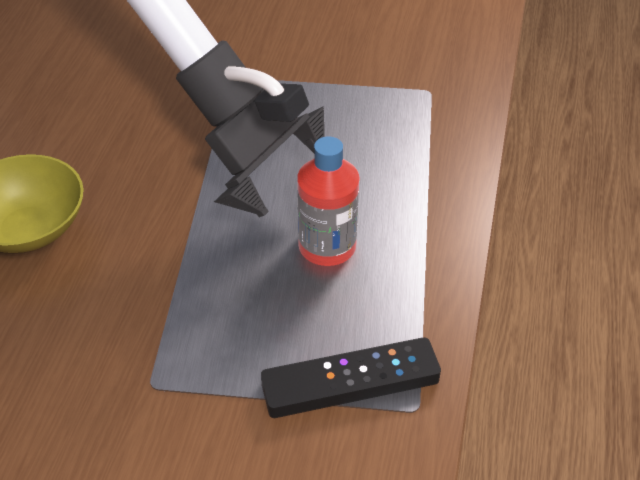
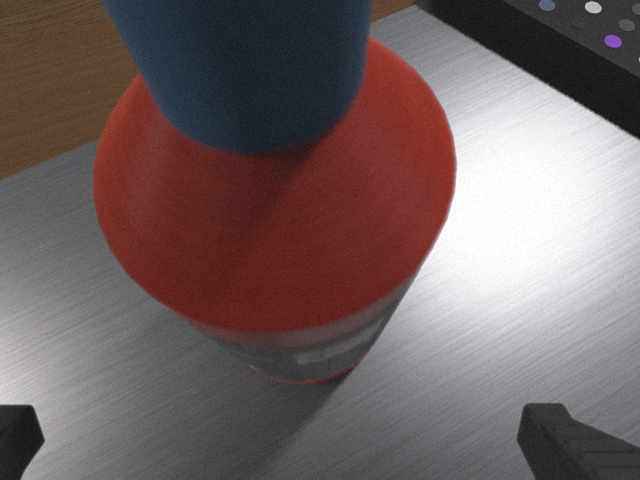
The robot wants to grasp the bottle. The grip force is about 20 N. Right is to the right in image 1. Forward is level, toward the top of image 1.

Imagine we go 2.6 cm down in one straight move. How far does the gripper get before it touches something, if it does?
All the way
